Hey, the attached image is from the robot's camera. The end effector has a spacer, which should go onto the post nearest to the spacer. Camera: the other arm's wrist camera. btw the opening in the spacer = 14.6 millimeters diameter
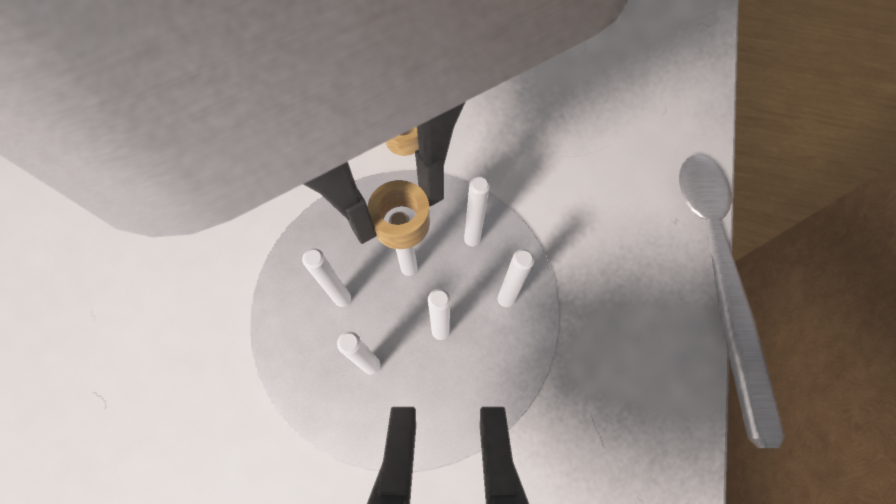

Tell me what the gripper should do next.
It's lined up and straight, so guide it straight on.
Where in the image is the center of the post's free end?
[398, 219]
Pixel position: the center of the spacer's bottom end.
[401, 223]
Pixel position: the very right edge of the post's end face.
[406, 218]
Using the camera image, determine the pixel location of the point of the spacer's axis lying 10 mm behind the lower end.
[399, 211]
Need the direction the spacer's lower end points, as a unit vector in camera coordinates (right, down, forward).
[-0.01, 0.36, 0.93]
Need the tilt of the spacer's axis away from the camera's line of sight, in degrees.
25
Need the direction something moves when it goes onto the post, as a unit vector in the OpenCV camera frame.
[-0.01, 0.37, 0.93]
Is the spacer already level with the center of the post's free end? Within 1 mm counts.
yes
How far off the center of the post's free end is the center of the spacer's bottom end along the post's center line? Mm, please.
0.2 mm
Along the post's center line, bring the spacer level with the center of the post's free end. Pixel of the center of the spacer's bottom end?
[401, 223]
